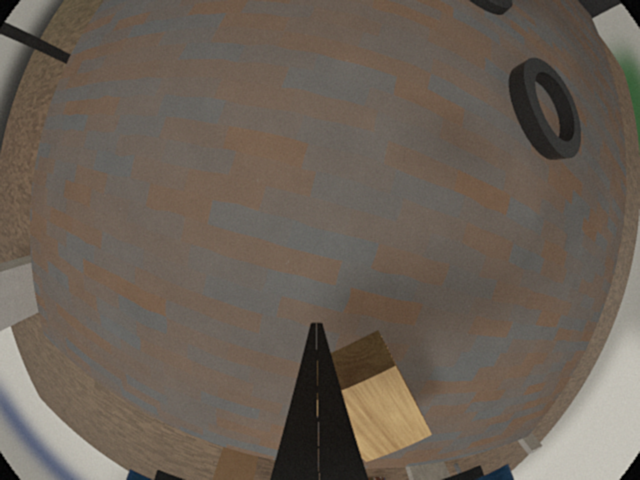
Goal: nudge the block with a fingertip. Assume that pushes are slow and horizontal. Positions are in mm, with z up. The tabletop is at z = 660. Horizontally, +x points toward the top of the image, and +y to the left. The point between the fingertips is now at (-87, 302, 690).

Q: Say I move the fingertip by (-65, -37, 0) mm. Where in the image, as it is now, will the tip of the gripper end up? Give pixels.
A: (365, 395)

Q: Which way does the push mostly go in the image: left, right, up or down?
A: down

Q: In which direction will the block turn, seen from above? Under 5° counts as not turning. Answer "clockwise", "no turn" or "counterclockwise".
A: no turn
